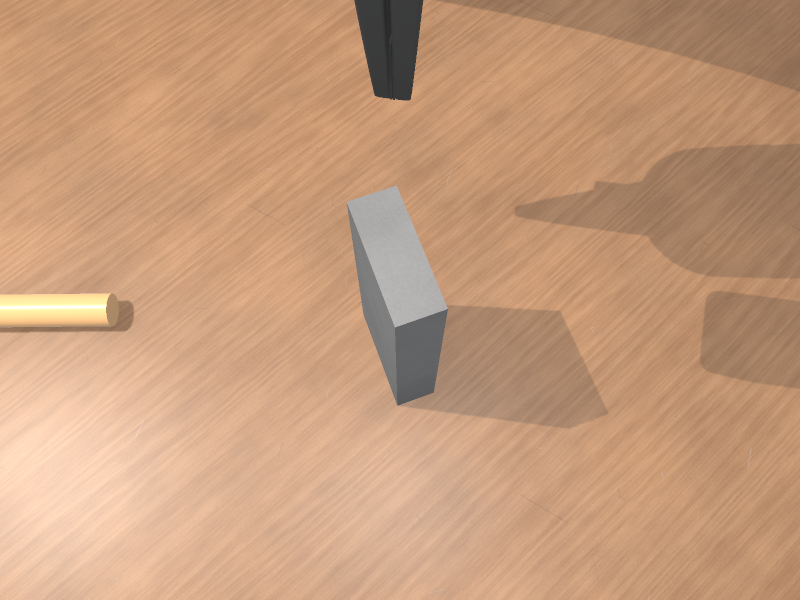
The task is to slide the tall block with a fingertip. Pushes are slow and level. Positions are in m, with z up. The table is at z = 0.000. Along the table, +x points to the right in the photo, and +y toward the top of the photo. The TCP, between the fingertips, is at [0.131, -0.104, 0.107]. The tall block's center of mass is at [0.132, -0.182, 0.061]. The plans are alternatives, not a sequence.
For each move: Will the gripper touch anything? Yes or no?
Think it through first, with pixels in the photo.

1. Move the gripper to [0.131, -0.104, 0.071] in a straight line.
Path of the gripper's tip: [393, 95] to [394, 143]
Height above the table: 0.107 m to 0.071 m
Nothing is in the way.
Answer: No

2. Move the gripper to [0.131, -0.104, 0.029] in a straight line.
Path of the gripper's tip: [393, 95] to [395, 189]
Height above the table: 0.107 m to 0.029 m
Nothing is in the way.
Answer: No
